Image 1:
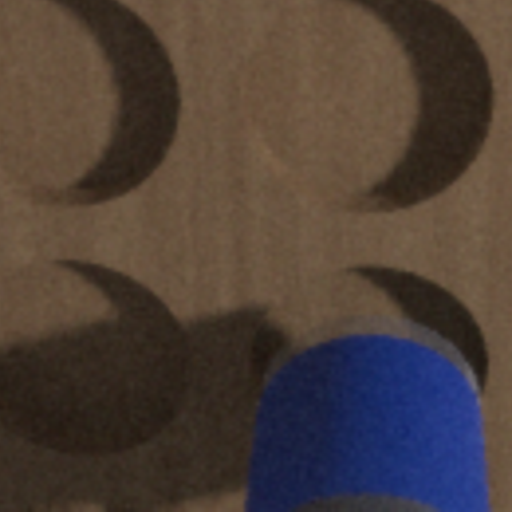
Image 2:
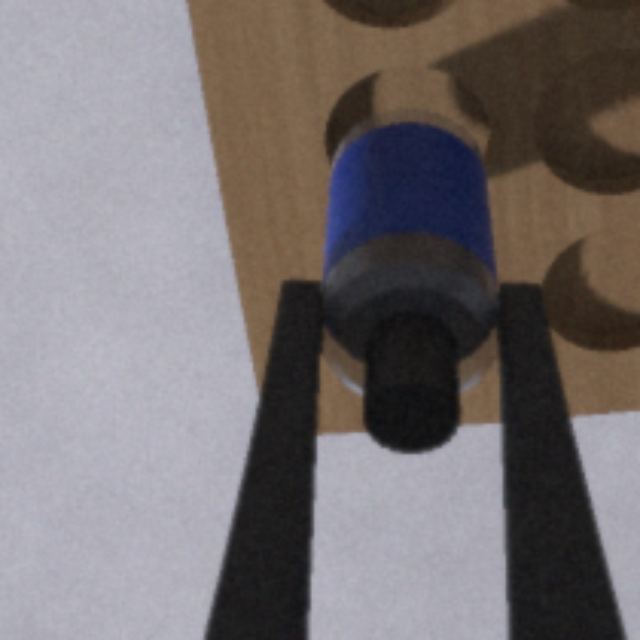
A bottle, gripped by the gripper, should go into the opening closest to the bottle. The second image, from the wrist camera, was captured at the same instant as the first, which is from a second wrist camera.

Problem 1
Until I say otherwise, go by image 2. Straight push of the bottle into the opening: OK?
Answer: Yes. It's lined up and straight, so guide it straight in.
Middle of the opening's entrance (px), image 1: (369, 367)
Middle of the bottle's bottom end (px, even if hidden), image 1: (369, 395)
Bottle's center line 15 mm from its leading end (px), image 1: (367, 483)
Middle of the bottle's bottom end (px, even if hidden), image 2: (408, 168)
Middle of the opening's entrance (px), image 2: (408, 141)
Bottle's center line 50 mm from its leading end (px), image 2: (411, 414)
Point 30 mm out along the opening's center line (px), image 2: (411, 266)
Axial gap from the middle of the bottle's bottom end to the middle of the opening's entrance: 0.0063 m
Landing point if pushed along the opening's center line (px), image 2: (408, 144)
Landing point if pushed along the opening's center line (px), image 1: (370, 363)
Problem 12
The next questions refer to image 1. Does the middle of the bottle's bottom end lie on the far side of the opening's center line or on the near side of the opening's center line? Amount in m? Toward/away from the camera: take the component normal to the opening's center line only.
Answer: Near side, 0.0006 m
